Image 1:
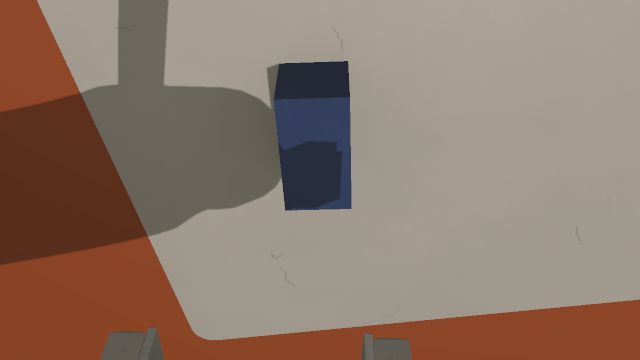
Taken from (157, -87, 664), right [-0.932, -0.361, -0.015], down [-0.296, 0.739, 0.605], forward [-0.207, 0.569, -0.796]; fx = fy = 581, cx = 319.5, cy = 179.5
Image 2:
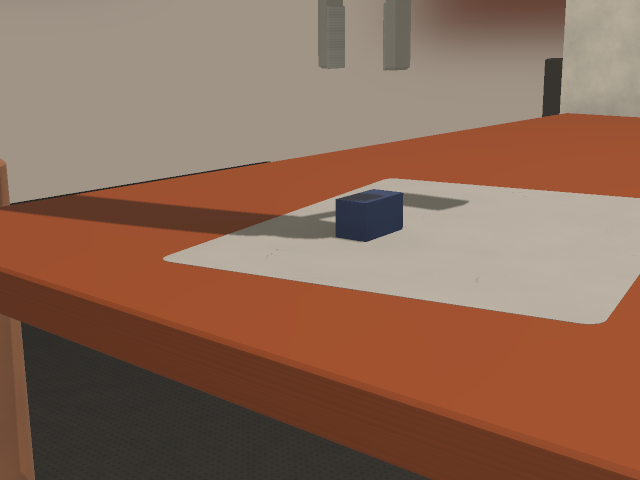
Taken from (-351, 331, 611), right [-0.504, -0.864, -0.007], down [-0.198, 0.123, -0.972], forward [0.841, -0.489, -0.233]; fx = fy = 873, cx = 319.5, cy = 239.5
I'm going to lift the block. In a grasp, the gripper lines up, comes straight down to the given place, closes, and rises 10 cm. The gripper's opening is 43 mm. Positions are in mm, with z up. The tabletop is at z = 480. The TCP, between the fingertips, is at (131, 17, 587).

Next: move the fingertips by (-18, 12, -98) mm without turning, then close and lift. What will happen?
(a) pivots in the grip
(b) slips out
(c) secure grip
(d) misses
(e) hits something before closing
c

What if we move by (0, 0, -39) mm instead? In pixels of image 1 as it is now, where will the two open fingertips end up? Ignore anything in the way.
(196, 229) and (355, 233)

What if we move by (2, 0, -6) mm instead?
(158, 327) and (350, 333)

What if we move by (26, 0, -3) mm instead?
(46, 309) and (249, 314)

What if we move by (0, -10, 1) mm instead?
(171, 328) and (381, 333)

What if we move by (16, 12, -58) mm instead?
(148, 199) and (290, 203)

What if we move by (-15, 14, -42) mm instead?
(235, 269) and (382, 273)
